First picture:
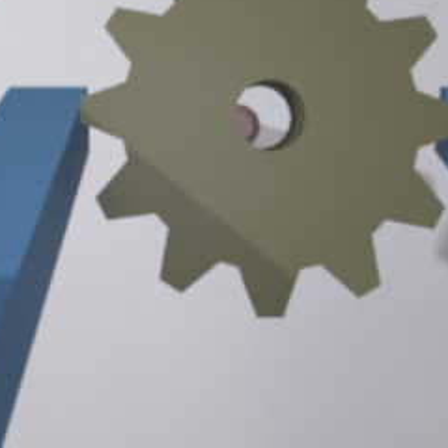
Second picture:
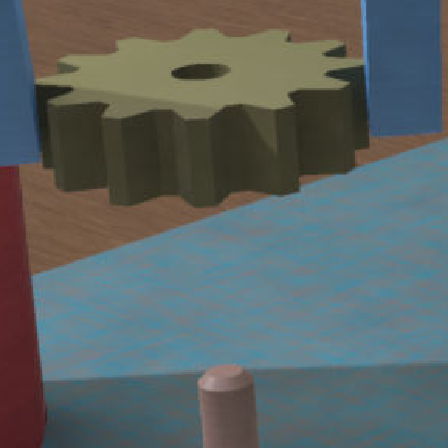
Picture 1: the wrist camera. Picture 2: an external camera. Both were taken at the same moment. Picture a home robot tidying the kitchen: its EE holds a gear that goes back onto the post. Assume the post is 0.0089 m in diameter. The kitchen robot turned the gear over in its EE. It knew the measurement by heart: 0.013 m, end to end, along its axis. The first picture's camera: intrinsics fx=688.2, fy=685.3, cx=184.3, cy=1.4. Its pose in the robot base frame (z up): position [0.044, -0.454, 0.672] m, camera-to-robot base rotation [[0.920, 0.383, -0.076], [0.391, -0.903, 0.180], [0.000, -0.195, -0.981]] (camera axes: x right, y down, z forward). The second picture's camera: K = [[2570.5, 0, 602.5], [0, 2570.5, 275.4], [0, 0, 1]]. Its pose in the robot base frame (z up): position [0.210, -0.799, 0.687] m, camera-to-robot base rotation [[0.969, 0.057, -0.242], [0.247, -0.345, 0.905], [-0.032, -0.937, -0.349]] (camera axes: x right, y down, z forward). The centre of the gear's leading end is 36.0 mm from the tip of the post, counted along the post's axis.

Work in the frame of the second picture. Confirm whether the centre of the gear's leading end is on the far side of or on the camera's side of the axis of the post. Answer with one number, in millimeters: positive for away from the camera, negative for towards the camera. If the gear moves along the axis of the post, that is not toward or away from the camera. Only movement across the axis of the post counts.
1
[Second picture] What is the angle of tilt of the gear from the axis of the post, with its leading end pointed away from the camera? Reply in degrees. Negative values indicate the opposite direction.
0
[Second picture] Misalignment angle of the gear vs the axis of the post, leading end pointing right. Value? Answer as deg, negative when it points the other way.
0
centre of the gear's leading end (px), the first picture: (259, 117)
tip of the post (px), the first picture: (238, 125)
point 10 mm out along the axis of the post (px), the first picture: (242, 124)
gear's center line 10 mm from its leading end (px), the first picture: (267, 115)
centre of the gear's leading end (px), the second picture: (208, 155)
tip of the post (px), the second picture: (225, 370)
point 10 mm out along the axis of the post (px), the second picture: (219, 312)
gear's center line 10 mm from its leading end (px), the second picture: (202, 93)
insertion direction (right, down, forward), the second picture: [0.03, 0.94, 0.35]
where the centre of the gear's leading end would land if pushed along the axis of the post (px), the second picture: (227, 369)
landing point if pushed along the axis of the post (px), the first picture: (240, 122)
